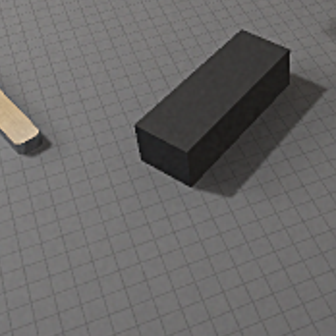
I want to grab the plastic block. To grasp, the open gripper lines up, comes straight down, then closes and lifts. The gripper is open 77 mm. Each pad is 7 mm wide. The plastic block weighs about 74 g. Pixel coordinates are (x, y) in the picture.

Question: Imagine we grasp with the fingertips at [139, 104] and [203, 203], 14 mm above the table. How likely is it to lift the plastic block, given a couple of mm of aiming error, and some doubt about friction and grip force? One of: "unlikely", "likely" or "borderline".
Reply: borderline
